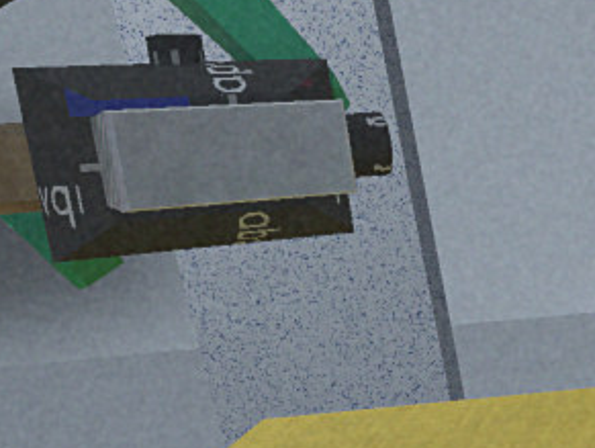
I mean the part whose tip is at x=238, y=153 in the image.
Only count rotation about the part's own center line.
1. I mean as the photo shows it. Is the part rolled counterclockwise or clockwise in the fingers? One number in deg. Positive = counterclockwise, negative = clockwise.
-30.7
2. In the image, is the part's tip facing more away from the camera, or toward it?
Toward
